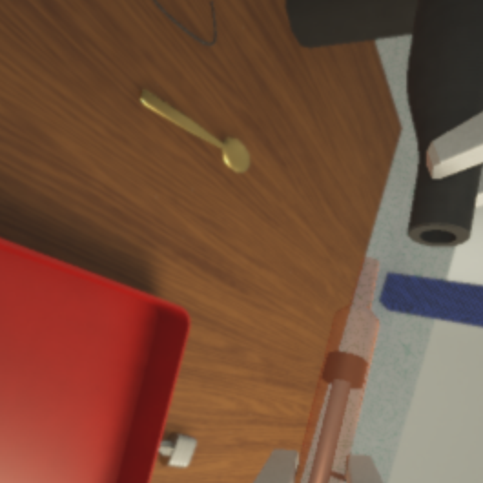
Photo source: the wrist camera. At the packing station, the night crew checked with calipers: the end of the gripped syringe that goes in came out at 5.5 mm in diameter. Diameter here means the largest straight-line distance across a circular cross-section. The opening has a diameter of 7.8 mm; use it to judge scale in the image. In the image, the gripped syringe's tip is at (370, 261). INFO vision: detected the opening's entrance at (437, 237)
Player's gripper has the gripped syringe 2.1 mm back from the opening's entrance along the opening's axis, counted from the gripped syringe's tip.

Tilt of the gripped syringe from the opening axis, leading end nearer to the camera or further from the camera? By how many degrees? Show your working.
If it were straight, the gripped syringe would be seen about 73° from end-on
It's seen about 59° from end-on
Its rear end leans 73 - 59 = 14° nearer to the camera, so its leading end points further from the camera
Final answer: further, 14°

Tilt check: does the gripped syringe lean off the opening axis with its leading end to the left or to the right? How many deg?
right, 3°

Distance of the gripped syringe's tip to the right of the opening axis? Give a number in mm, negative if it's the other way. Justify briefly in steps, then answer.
Leading end at (370, 261), opening at (437, 237)
Gap along the axis ≈ 2.1 mm
Pushed straight in, it lands at (371, 253)
Its miss has a component of 62.0 px to the left
Scale that way ≈ 4.33 px/mm
Offset = 62.0 / 4.33 = 14.3 mm
Final answer: -14.3

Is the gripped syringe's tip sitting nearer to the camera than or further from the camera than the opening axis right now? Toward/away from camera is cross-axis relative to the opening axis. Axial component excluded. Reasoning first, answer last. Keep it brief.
Leading end at (370, 261), opening at (437, 237)
Gap along the axis ≈ 2.1 mm
Pushed straight in, it lands at (371, 253)
Its miss has a component of 23.0 px further from the camera
Scale that way ≈ 1.5 px/mm
Offset = 23.0 / 1.5 = 15.3 mm
Final answer: further
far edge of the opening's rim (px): (435, 243)
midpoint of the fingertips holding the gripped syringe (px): (321, 459)
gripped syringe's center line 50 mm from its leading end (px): (325, 453)
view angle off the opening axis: 69°
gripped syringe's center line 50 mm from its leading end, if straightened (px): (339, 454)
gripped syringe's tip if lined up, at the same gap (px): (436, 246)
